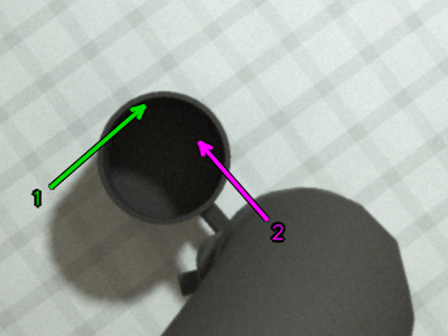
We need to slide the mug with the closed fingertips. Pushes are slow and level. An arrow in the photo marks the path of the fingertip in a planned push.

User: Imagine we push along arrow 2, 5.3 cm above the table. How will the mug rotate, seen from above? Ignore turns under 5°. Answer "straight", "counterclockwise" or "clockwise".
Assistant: counterclockwise
